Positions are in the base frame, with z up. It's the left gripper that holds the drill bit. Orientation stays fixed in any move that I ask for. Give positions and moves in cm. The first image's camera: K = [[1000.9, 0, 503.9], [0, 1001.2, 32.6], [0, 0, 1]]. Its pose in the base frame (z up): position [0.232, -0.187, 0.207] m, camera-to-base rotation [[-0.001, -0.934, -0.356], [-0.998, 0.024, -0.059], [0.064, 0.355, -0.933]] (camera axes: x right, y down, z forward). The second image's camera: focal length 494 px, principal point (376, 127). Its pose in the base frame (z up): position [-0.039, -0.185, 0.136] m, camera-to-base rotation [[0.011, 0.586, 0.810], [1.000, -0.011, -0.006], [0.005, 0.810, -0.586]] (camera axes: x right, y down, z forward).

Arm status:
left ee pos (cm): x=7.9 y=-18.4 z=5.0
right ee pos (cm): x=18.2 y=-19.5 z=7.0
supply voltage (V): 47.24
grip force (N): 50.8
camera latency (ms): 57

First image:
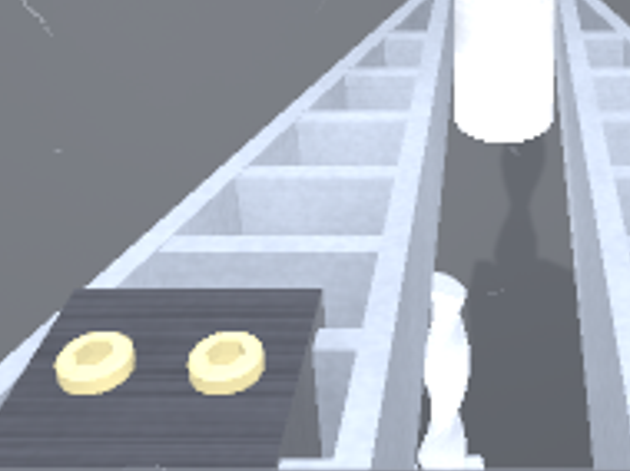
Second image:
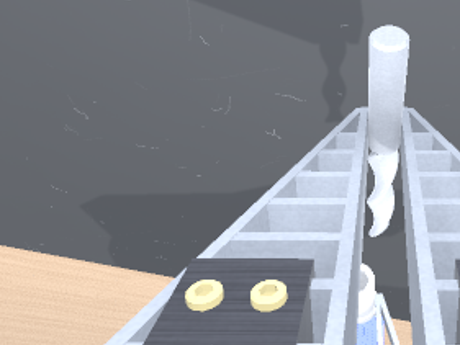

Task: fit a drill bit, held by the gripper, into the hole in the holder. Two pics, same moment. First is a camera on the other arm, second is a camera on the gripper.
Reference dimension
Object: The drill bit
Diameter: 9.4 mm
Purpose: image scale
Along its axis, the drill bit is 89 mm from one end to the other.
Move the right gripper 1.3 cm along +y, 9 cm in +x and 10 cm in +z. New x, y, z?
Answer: x=27.2 y=-18.2 z=17.0
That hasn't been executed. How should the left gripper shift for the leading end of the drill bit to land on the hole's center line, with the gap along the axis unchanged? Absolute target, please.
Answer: x=7.9 y=-19.4 z=5.4
